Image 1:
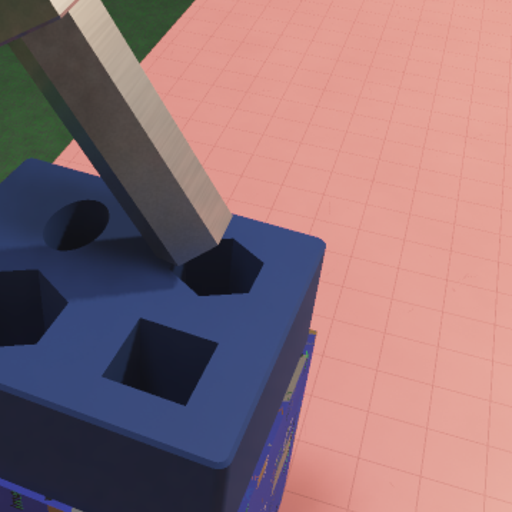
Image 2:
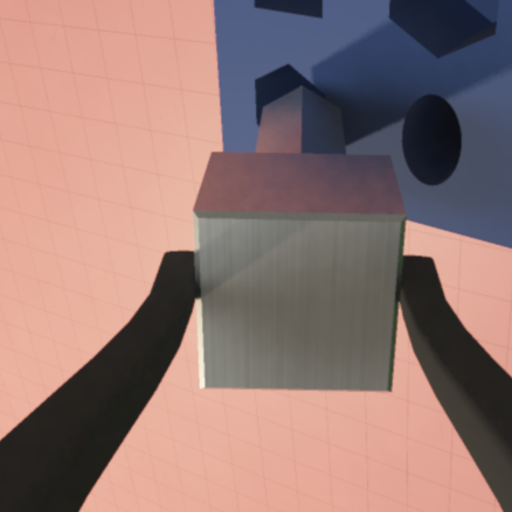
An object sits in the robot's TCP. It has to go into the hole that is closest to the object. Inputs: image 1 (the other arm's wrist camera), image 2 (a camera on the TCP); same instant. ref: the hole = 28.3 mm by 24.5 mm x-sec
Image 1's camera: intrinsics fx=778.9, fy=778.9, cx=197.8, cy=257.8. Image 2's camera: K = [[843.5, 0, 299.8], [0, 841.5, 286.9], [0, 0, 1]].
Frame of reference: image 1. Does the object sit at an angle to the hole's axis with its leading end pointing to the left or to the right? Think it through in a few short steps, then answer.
Leading end at (194, 236)
50 mm back along its center line: (101, 94)
If it were straight, that would be at (203, 81)
The difference has a component of 103.3 px to the left
At about 3.91 px/mm, that's 103.3 / 3.91 = 26.4 mm
Its tail end leans asin(26.4 / 50) = 32° that way, so its leading end points to the right
Final answer: right

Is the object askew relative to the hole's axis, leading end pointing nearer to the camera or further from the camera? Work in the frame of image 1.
nearer

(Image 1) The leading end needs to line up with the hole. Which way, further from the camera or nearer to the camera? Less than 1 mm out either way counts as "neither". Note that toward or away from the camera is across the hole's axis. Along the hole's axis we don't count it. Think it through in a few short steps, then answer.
Image 1: leading end at (194, 236), hole at (217, 266)
Image 2: leading end at (301, 129), hole at (289, 109)
Let g be the gap along the axis, d the offset away from image 1's camera, and s the offset to the right in image 1
s ≈ -7.2 mm
In image 1 it looks 8.0 mm out along the axis: 0.75 g + 0.66 d + 0.01 s = 8.0
In image 2 it looks 6.6 mm across the axis (down is positive): 0.96 d - 0.28 s = 6.6
Solving: g = 6.6 mm, d = 4.8 mm
Final answer: nearer
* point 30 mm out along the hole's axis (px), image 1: (224, 181)
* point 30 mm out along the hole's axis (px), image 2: (230, 144)
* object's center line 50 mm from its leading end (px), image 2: (300, 190)
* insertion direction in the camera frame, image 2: [0.53, -0.47, 0.71]
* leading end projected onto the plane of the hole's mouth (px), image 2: (313, 122)
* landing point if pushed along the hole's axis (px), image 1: (193, 253)

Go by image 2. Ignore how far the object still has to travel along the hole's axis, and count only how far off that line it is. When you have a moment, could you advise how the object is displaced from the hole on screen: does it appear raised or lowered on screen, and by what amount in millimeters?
Lowered, 6.8 mm

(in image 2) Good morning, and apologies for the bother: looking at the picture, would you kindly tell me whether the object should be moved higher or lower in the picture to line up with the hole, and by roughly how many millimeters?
Higher, by 6.8 mm
